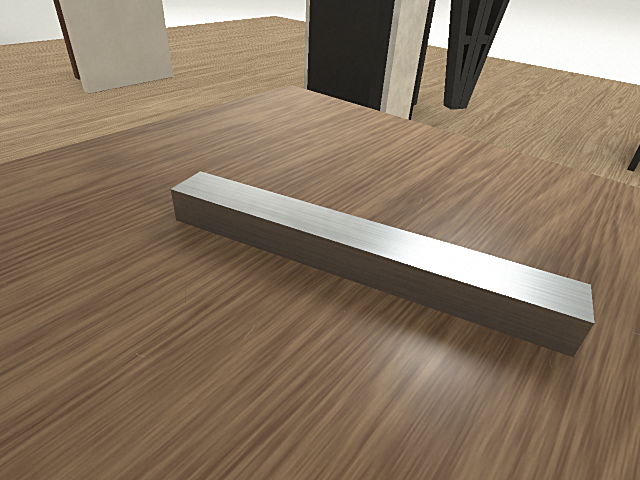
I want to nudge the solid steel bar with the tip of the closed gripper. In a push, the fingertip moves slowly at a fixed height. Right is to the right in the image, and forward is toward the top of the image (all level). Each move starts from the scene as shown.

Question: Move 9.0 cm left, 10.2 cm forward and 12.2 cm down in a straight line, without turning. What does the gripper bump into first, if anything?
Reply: The solid steel bar

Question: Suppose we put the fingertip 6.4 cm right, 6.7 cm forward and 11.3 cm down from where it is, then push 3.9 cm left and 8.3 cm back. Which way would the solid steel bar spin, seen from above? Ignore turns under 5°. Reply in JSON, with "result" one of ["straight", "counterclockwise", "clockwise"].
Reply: {"result": "clockwise"}

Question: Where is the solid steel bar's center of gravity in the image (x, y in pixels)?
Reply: (353, 247)

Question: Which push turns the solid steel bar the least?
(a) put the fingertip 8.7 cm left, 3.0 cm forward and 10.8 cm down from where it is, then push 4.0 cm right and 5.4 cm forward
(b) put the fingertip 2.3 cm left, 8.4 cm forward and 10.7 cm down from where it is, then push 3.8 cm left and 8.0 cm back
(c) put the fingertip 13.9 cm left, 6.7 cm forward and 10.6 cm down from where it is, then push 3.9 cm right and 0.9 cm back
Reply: (c)

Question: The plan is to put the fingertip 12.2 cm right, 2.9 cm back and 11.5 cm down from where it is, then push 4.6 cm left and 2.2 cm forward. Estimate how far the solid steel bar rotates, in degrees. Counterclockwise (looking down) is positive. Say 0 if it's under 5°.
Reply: 0

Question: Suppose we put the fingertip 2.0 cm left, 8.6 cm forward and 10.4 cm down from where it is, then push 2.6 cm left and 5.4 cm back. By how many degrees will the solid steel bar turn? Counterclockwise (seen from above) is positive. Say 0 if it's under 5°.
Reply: 16

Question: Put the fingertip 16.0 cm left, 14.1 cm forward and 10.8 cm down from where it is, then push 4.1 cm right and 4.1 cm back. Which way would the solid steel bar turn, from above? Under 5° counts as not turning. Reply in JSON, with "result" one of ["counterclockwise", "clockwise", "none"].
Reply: {"result": "none"}

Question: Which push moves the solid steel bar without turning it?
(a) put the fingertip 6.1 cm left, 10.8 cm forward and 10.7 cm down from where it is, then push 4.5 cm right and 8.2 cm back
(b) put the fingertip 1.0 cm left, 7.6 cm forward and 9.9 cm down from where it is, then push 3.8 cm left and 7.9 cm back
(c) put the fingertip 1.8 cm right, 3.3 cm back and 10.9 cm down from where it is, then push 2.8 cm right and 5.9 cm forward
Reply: (a)

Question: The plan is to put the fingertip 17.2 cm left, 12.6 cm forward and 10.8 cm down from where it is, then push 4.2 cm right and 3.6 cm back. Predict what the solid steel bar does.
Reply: It slides along with almost no turn.
